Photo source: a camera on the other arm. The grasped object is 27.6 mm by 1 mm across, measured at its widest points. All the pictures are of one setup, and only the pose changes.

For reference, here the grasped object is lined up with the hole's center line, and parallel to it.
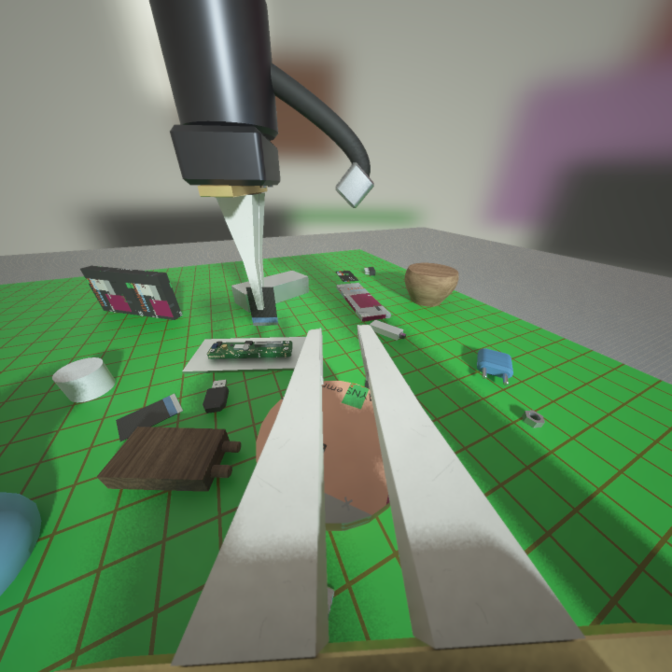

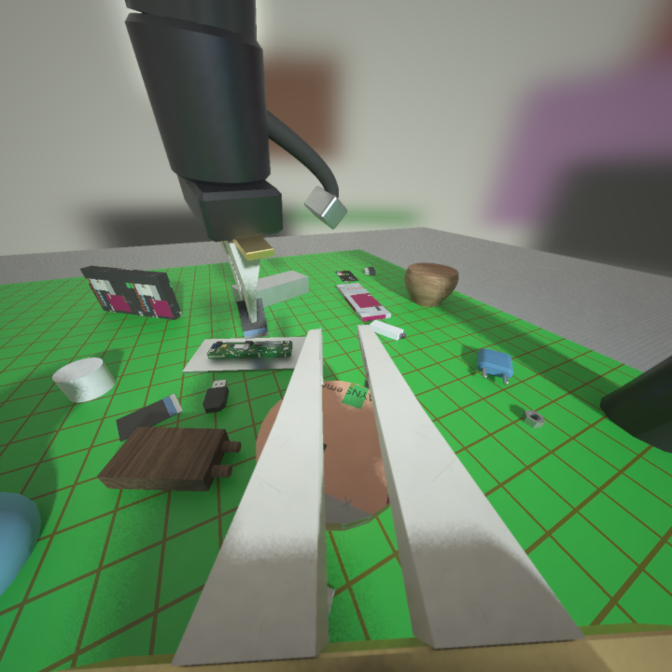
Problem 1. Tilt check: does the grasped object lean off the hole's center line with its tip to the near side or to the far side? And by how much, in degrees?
17° to the near side

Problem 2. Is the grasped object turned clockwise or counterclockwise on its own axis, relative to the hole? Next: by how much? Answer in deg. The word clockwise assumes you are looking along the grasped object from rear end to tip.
16° counterclockwise

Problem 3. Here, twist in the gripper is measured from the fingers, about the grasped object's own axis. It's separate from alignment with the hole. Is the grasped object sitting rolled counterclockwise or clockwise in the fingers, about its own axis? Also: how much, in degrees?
16° clockwise

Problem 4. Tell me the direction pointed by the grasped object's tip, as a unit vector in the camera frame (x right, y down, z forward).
[0.11, 0.95, 0.30]

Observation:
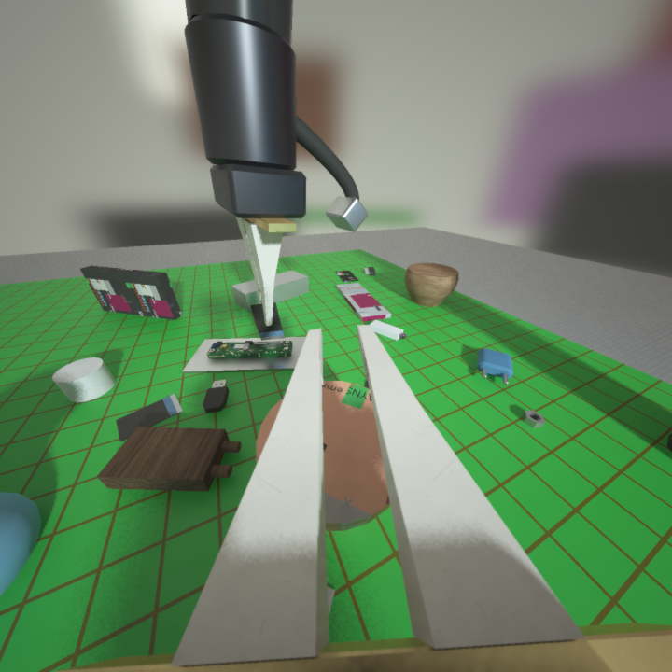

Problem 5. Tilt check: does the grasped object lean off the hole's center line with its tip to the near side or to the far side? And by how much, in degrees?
2° to the near side

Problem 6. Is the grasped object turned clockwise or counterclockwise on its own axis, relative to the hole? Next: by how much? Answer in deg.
2° clockwise

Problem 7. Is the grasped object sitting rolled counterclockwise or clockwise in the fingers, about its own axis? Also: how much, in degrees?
28° clockwise

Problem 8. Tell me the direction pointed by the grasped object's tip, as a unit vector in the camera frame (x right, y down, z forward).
[0.11, 0.84, 0.53]

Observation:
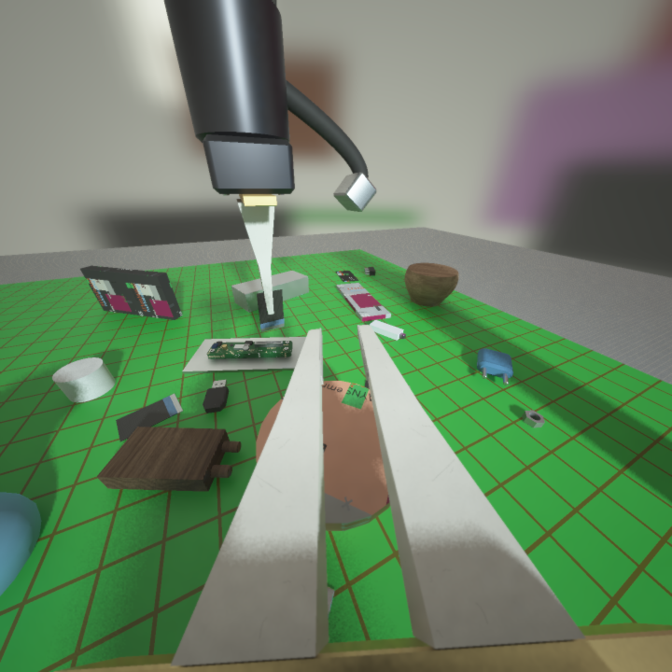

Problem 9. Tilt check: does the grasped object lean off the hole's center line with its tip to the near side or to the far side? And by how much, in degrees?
0°

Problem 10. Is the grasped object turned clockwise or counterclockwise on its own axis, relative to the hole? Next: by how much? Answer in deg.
31° counterclockwise

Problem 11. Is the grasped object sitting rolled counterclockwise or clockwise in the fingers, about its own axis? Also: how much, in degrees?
14° counterclockwise

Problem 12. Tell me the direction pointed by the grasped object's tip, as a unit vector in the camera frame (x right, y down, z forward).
[-0.06, 0.85, 0.53]

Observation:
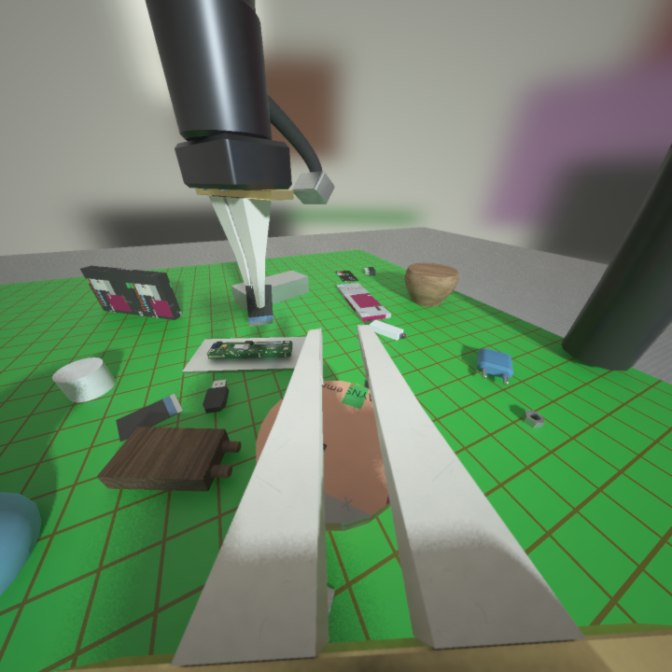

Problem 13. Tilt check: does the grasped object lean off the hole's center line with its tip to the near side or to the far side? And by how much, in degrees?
10° to the near side

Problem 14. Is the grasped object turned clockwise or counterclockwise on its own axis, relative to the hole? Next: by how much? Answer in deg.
26° counterclockwise

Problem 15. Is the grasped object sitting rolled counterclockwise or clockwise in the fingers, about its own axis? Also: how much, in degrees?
20° clockwise

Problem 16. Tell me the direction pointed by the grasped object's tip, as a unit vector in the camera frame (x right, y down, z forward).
[-0.04, 0.93, 0.37]

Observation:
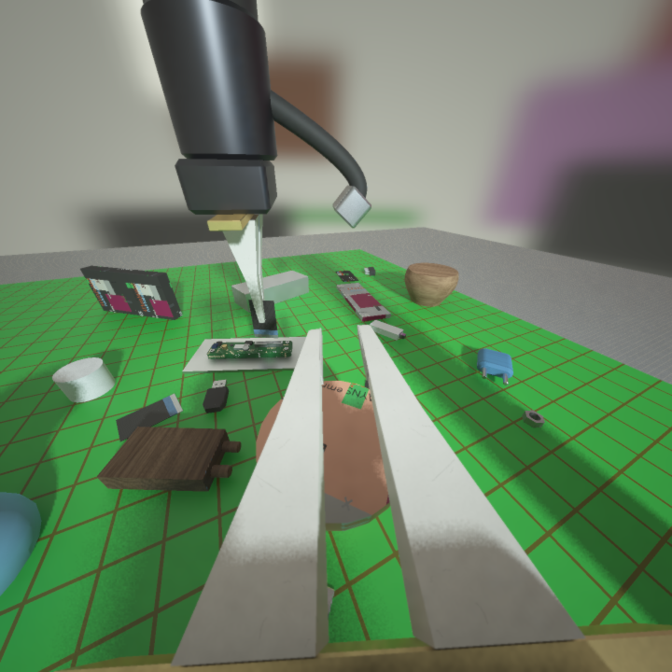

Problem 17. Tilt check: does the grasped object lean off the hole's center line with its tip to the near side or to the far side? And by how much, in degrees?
3° to the near side

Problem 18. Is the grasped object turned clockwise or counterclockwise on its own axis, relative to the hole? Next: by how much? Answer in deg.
9° clockwise

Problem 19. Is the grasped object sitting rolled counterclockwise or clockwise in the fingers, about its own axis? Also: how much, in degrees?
13° clockwise

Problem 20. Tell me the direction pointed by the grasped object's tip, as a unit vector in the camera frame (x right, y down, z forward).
[-0.01, 0.87, 0.49]

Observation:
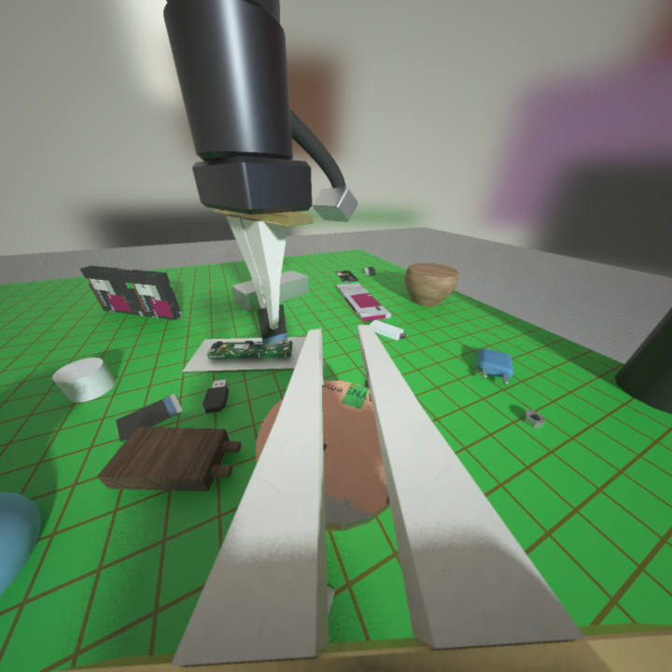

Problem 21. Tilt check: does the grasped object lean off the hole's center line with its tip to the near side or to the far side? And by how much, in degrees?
0°

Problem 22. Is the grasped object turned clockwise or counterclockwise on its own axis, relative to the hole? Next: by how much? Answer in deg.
27° counterclockwise

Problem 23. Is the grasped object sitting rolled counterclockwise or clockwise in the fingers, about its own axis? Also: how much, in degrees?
13° clockwise

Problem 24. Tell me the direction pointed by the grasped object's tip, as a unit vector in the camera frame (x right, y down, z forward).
[-0.01, 0.84, 0.54]

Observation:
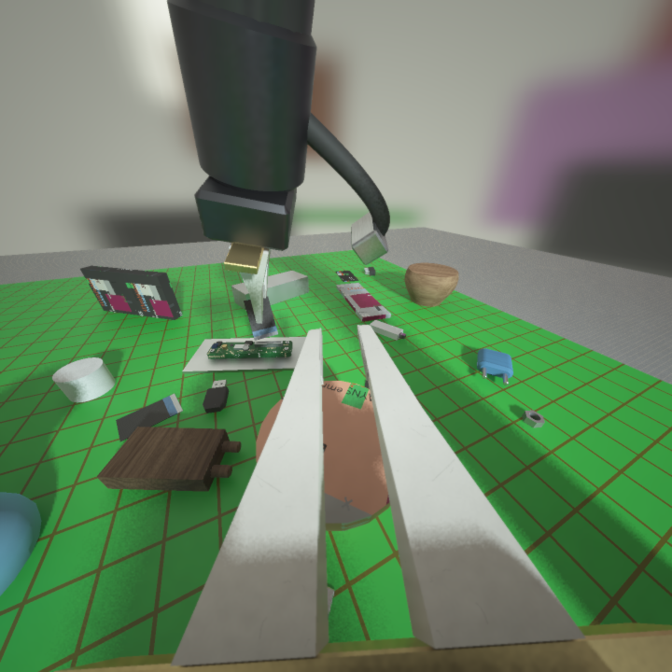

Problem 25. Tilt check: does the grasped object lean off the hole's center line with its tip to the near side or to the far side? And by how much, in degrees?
27° to the near side

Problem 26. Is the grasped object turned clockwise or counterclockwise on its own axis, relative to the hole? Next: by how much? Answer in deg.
31° counterclockwise

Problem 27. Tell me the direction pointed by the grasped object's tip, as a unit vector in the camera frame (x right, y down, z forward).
[0.23, 0.96, 0.14]
